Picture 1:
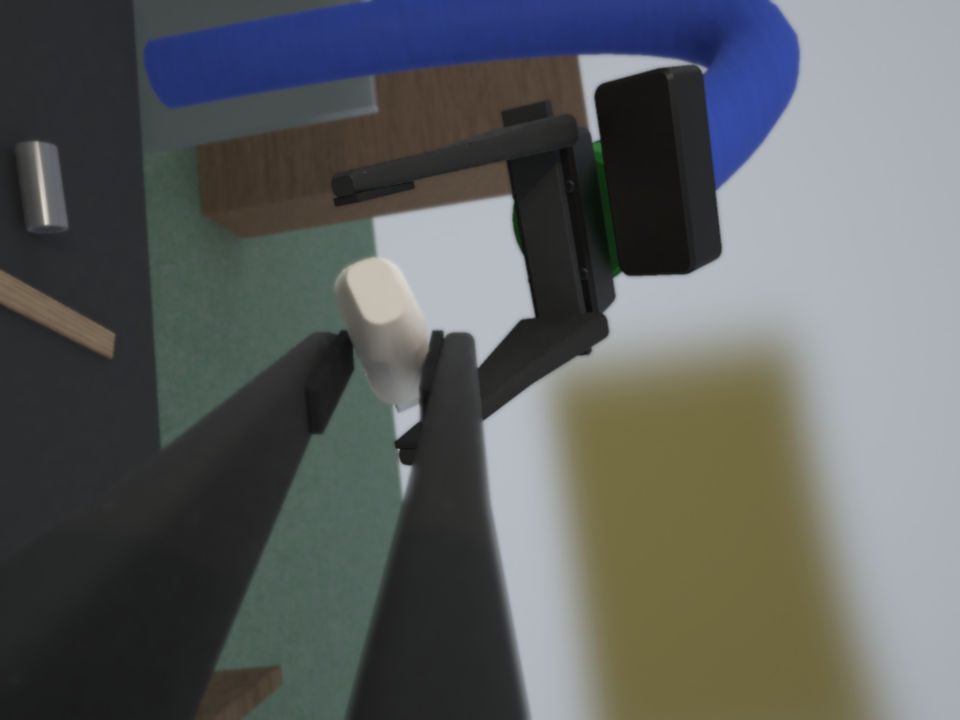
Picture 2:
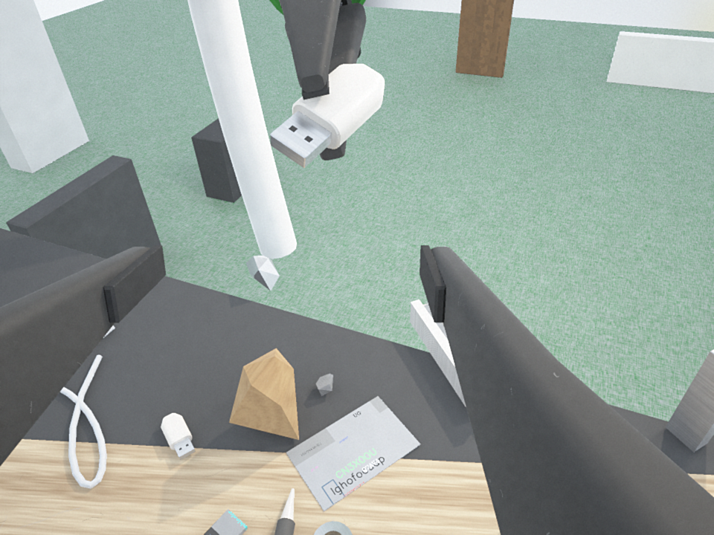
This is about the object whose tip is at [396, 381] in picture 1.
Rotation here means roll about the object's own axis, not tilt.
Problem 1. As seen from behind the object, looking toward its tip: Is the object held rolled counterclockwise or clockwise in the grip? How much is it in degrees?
counterclockwise, 26°

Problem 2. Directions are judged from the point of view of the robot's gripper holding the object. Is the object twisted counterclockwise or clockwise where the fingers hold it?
counterclockwise

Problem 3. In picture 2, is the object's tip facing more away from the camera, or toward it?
toward
